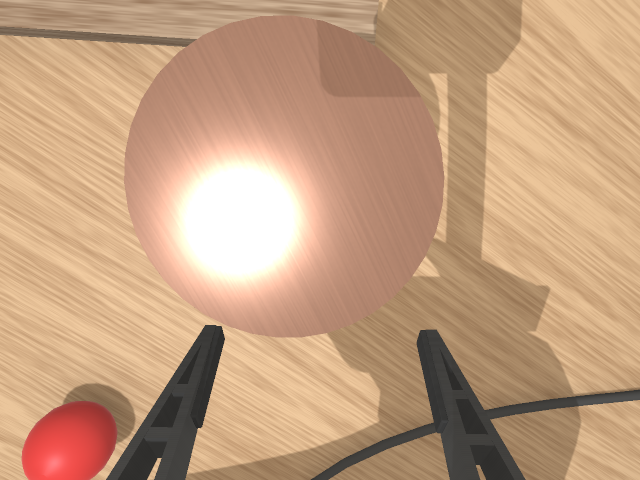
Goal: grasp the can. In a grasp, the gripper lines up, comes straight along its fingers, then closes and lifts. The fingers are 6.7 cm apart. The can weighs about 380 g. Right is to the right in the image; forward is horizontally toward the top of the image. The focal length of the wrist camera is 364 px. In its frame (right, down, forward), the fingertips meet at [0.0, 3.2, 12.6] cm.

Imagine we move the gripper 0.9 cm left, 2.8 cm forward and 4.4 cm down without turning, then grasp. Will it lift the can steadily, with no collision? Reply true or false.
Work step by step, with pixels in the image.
Open fingertips: [226, 226] and [377, 229]
Their height above the table: 3.7 cm
Way in: clear.
The fingers overlap it by 3.8 cm from their tips.
They meet a corner or a slope.
That's too steep for friction to hold.
Answer: false

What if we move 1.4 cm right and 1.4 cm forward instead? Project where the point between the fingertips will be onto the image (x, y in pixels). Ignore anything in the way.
[361, 295]

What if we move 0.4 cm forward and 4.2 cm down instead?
[321, 281]

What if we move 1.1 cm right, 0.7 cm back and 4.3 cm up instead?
[363, 451]

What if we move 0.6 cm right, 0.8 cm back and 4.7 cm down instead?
[334, 301]

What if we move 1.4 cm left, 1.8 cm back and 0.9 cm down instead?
[284, 365]

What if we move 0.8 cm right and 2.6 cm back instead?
[341, 398]

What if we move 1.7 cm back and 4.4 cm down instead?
[321, 321]
